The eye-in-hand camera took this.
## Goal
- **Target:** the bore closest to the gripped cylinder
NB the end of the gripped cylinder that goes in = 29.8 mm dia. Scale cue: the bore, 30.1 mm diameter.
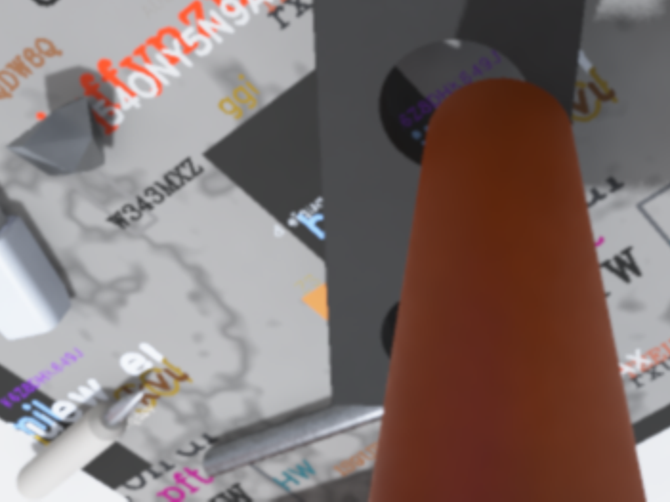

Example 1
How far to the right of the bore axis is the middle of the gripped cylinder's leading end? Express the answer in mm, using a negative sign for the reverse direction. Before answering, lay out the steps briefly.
Tip at (499, 143), bore at (455, 109)
Gap along the axis ≈ 0.2 mm
Pushed straight in, it lands at (499, 142)
Its miss has a component of 45.3 px to the right
Scale that way ≈ 5.02 px/mm
Offset = 45.3 / 5.02 = 9.0 mm
Answer: 9.0
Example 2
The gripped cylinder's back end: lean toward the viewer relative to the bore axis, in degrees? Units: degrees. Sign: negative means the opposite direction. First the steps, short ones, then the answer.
Tip at (499, 143)
50 mm back along its center line: (504, 340)
If it were straight, that would be at (504, 340)
The difference has a component of 0.0 px toward the viewer
At about 5.44 px/mm, that's 0.0 / 5.44 = 0.0 mm
Its back end leans asin(0.0 / 50) = 0° that way
Answer: 0
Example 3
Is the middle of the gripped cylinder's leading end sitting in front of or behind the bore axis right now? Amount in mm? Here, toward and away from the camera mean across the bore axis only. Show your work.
Tip at (499, 143), bore at (455, 109)
Gap along the axis ≈ 0.2 mm
Pushed straight in, it lands at (499, 142)
Its miss has a component of 32.2 px away from the viewer
Scale that way ≈ 4.33 px/mm
Offset = 32.2 / 4.33 = 7.4 mm
Answer: behind, 7.4 mm
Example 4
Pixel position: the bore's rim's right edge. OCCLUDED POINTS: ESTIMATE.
(531, 111)
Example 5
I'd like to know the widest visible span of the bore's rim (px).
153 px
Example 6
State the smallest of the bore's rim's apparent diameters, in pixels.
132 px
